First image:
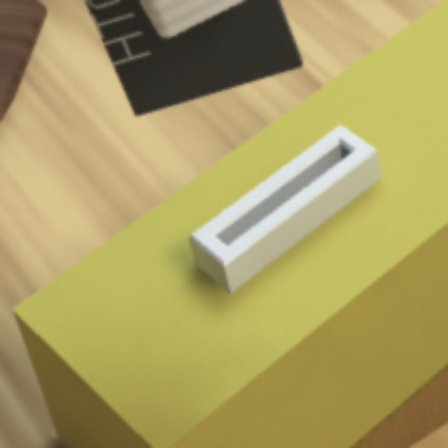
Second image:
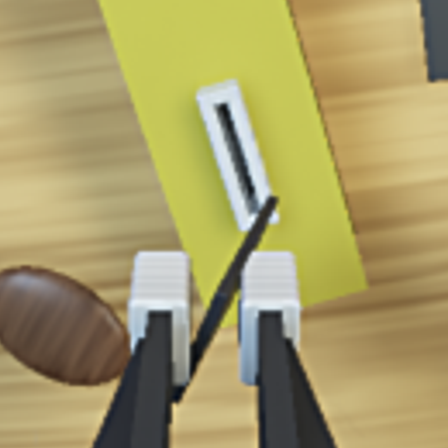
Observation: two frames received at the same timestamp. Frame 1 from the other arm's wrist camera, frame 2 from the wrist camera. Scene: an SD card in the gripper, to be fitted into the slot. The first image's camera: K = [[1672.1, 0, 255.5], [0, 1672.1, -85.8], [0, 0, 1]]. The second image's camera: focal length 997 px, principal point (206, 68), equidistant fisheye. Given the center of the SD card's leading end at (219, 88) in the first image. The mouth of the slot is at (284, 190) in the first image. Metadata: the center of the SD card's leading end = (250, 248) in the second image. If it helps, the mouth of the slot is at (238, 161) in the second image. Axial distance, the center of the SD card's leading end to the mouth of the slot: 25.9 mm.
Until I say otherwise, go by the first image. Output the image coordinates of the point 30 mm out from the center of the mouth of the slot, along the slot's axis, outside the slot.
(254, 38)
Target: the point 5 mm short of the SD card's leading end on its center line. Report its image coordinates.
(206, 58)
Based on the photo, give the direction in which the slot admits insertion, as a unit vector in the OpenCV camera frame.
[0.14, 0.79, 0.60]
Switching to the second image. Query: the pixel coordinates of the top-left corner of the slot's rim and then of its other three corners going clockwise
(213, 107), (227, 103), (262, 214), (249, 218)
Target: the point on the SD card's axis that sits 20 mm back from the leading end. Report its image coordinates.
(218, 309)
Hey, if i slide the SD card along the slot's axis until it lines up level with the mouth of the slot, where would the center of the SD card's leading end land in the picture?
(249, 193)
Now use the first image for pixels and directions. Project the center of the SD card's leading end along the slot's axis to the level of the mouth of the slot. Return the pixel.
(247, 218)
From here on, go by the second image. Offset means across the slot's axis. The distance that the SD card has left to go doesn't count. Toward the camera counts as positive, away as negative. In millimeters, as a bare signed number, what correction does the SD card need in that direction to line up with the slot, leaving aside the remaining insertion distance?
7.0
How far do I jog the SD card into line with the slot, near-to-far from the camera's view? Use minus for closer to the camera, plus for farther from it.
-7.0 mm
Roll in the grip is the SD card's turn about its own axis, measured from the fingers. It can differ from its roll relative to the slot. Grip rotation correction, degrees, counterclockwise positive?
+20°
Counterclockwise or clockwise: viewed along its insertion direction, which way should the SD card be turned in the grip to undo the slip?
It should be turned counterclockwise in the grip.
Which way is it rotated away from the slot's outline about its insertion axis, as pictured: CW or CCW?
CW
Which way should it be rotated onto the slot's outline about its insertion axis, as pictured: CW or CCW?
CCW
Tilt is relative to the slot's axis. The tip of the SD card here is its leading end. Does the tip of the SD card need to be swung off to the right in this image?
No.
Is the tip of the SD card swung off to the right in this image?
Yes.
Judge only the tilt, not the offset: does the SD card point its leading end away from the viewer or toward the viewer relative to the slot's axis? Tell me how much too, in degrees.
5° toward
